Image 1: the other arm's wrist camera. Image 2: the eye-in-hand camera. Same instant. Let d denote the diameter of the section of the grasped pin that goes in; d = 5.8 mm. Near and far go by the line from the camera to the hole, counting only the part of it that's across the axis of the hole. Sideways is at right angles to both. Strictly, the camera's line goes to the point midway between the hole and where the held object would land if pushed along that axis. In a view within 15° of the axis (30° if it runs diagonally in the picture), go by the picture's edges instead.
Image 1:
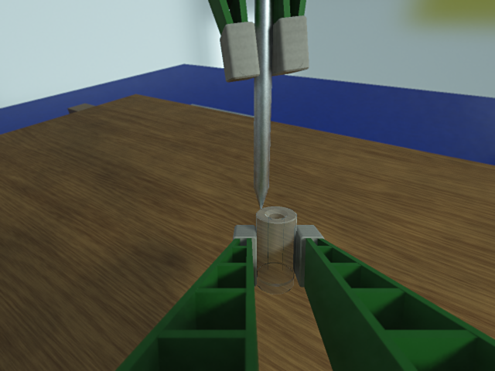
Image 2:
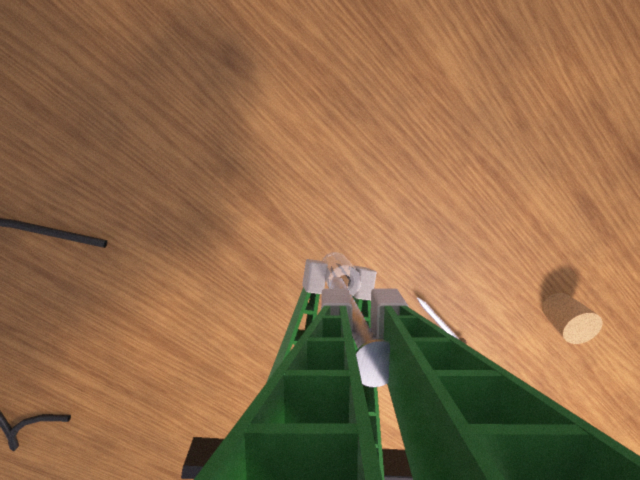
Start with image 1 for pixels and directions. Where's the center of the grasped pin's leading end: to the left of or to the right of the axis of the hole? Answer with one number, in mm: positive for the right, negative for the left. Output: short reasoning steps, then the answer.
Leading end at [260, 208], hole at [276, 213]
Gap along the axis ≈ 1.5 mm
Pushed straight in, it lands at [260, 211]
Its miss has a component of 15.5 px to the left
Scale that way ≈ 2.6 px/mm
Offset = 15.5 / 2.6 = 6.0 mm
So: -6.0

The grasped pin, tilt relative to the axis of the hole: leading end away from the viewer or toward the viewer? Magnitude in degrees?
2 degrees away

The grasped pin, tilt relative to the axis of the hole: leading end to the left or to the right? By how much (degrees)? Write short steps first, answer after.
Leading end at [260, 208]
50 mm back along its center line: [263, 68]
If it were straight, that would be at [261, 68]
The difference has a component of 1.9 px to the right
At about 3.05 px/mm, that's 1.9 / 3.05 = 0.6 mm
Its tail end leans asin(0.6 / 50) = 1° that way, so its leading end points to the left
So: 1 degree left

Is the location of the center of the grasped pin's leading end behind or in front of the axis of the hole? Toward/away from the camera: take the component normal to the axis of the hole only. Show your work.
Image 1: leading end at [260, 208], hole at [276, 213]
Image 2: leading end at [333, 277], hole at [344, 282]
Let g be the gap along the axis, d the offset away from image 1's camera, and s the offset to the right in image 1
s ≈ -6.0 mm
In image 1 it looks 1.9 mm out along the axis: 0.92 g + 0.4 d + 0.01 s = 1.9
In image 2 it looks -4.6 mm out along the axis: 0.33 g - 0.65 d + 0.68 s = -4.6
Solving: g = 1.5 mm, d = 1.5 mm
So: behind

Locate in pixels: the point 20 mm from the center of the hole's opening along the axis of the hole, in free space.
[277, 162]

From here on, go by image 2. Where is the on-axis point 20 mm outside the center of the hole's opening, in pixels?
[353, 296]

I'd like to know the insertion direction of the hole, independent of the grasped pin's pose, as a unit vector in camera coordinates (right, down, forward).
[-0.11, -0.17, 0.98]

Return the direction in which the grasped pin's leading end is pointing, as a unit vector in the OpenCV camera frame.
[-0.12, -0.21, 0.97]

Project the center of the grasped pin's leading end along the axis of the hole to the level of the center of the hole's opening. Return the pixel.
[333, 276]
